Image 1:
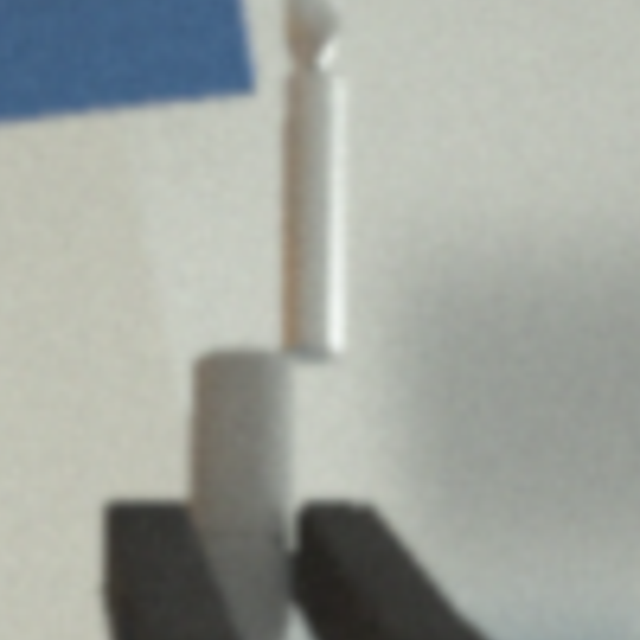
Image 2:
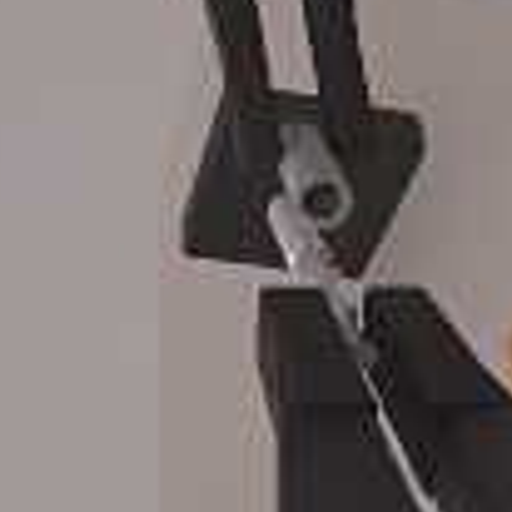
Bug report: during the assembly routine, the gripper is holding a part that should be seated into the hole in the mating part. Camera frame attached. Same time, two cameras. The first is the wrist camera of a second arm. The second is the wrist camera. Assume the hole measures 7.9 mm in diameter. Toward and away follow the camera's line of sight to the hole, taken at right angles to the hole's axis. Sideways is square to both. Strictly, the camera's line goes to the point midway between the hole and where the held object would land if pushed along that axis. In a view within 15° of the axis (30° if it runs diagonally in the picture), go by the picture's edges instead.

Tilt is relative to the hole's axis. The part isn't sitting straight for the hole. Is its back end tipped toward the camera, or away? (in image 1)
Toward
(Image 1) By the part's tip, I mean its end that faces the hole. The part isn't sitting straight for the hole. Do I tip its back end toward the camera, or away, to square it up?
Away
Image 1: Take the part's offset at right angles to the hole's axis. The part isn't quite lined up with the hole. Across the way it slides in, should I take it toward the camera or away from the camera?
toward
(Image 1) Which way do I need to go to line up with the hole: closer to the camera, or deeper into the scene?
Closer to the camera.
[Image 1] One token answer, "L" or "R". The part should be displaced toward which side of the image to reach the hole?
L
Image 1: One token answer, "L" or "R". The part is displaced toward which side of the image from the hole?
R
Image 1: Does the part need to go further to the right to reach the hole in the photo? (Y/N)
N
